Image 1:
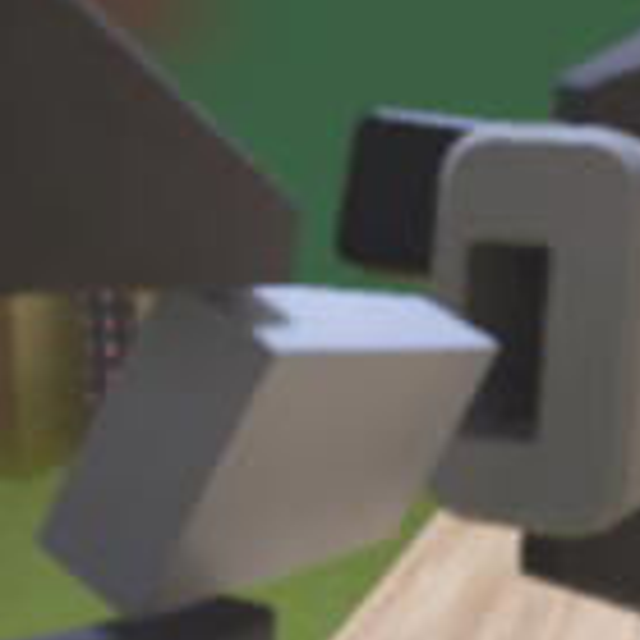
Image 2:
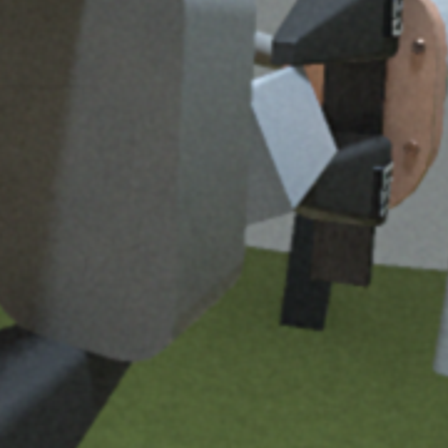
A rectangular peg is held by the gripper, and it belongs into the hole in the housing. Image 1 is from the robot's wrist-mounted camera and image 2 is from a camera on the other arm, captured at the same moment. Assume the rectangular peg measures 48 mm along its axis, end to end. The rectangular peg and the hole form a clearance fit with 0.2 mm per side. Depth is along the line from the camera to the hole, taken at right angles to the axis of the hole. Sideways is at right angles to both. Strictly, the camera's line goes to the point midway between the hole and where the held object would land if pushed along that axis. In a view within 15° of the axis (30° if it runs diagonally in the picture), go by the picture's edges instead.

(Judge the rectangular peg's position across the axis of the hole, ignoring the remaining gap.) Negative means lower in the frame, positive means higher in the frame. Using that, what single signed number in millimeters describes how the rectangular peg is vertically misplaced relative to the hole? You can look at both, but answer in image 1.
-7.2 mm
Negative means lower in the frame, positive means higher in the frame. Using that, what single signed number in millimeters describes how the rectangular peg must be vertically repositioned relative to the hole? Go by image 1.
+7.2 mm
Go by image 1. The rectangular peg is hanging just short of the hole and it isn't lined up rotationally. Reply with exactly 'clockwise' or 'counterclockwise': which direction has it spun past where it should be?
clockwise
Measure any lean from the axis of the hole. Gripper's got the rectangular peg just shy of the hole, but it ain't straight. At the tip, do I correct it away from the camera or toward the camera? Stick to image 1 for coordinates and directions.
Toward
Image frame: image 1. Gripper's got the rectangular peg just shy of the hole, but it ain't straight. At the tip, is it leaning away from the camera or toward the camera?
Away
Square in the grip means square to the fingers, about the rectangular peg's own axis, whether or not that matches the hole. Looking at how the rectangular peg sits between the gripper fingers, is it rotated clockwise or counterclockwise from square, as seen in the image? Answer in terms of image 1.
Clockwise
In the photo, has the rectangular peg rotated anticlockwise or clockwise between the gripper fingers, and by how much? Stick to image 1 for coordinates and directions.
It has rotated 25° clockwise between the fingers.
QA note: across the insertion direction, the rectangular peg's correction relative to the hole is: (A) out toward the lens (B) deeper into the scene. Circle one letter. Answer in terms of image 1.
A
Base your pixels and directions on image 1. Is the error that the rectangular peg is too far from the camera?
Yes
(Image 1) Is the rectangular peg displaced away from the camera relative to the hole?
Yes
